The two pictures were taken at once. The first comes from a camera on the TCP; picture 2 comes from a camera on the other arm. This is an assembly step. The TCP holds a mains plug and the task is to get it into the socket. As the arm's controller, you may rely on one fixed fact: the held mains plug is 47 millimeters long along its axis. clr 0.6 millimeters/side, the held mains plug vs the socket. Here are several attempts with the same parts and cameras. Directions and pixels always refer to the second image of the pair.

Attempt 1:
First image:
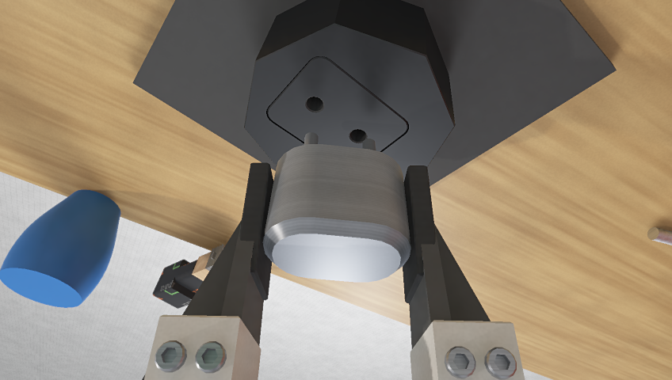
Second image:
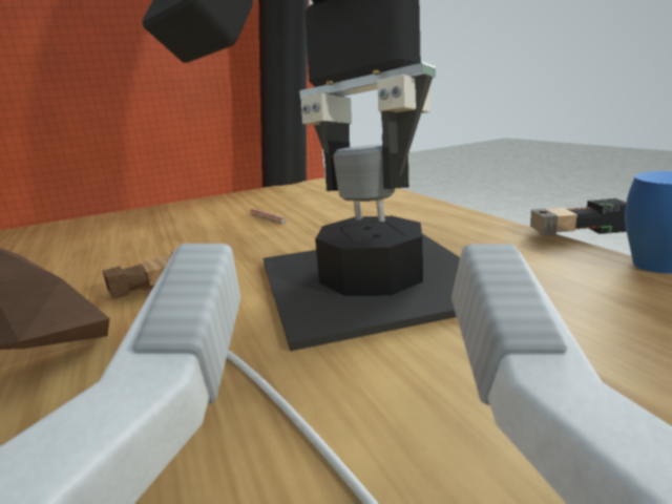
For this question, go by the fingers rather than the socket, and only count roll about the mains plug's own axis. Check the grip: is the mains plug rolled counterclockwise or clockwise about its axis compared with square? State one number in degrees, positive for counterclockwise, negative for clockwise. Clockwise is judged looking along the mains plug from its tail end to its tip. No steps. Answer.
-6
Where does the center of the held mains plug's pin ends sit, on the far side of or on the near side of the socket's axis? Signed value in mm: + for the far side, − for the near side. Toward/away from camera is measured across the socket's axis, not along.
+3.2
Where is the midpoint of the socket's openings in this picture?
(370, 231)

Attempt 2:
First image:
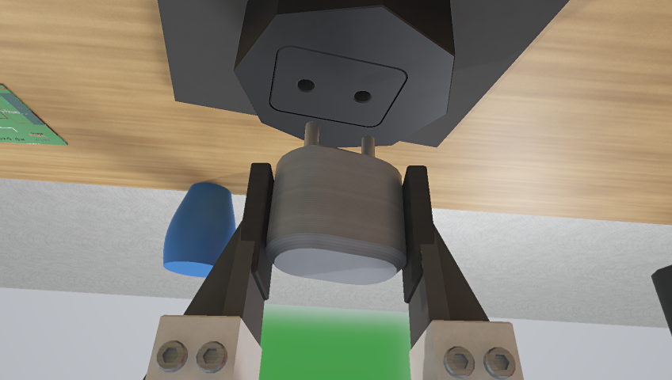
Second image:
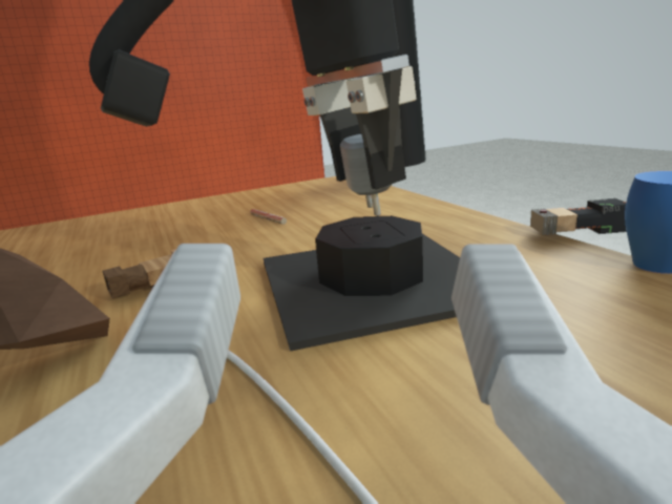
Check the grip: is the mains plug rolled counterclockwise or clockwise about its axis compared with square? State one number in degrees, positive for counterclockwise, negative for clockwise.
-19
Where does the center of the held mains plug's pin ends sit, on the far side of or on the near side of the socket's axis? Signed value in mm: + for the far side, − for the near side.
+4.7
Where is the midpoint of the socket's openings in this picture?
(370, 231)

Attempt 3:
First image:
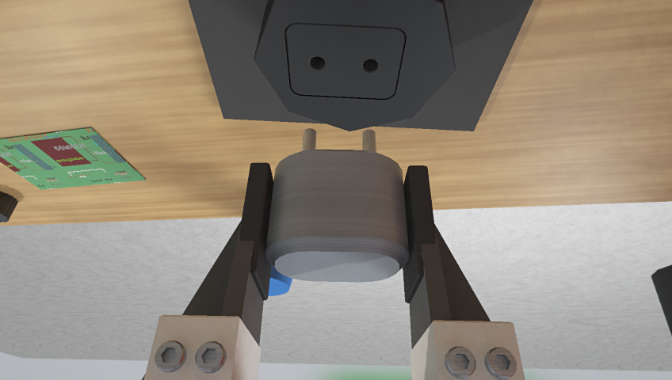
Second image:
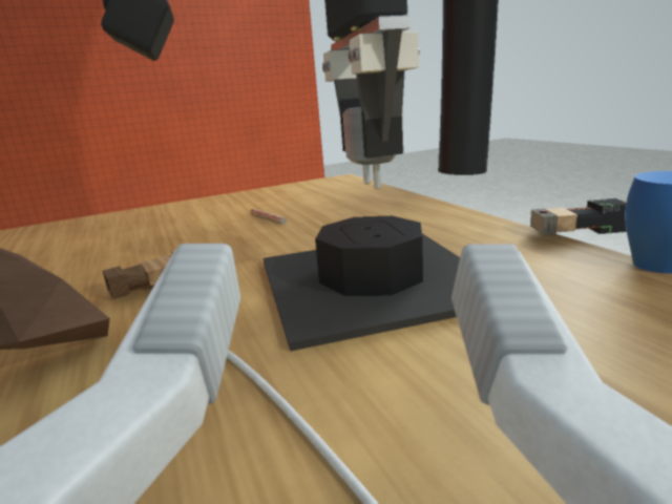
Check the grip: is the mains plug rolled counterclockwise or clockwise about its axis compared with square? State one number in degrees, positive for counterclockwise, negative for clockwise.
0
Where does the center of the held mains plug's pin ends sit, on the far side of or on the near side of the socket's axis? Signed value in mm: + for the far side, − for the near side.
+0.4
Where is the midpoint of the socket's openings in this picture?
(370, 231)

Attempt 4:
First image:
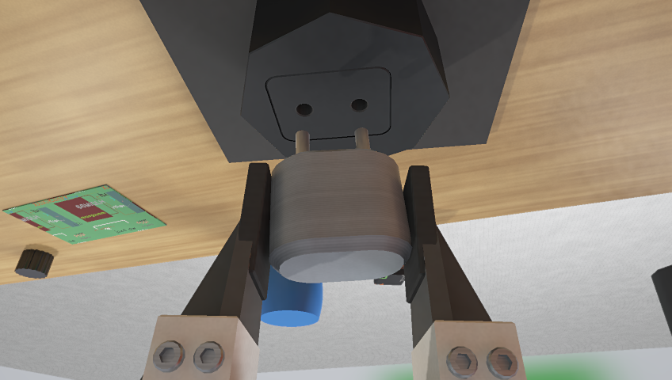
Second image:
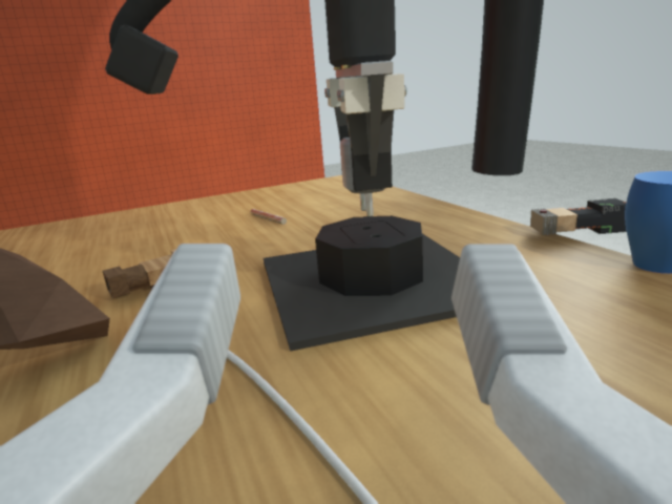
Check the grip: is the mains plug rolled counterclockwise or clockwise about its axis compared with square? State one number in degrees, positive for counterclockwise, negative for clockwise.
0
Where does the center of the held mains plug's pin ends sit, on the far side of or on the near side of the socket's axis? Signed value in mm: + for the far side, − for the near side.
-0.4
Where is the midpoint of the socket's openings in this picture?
(370, 231)

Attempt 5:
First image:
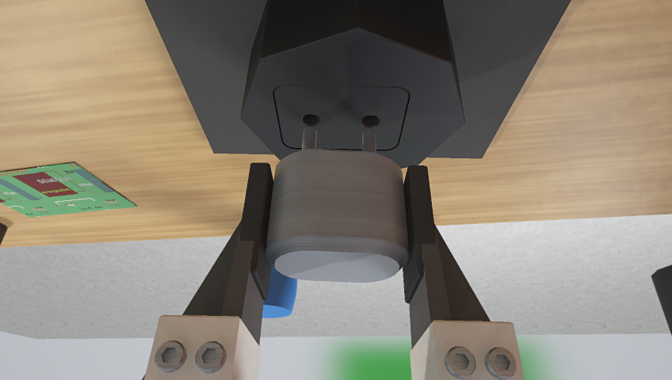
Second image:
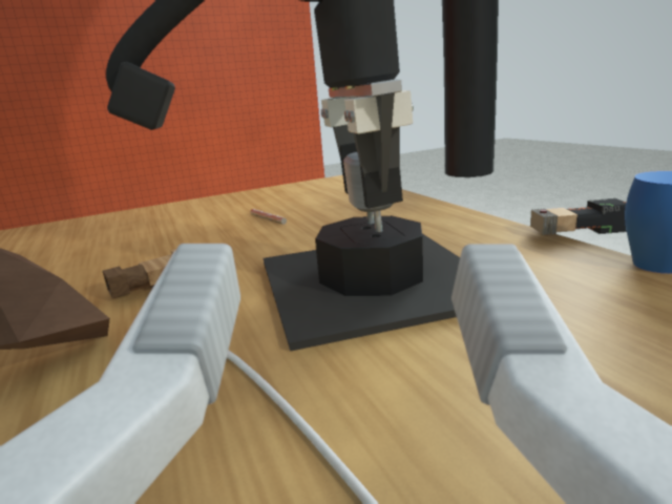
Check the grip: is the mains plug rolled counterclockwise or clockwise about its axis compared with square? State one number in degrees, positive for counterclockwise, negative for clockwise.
-3
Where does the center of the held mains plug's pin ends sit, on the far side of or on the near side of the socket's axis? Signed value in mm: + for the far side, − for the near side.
+0.5
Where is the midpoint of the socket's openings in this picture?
(370, 231)
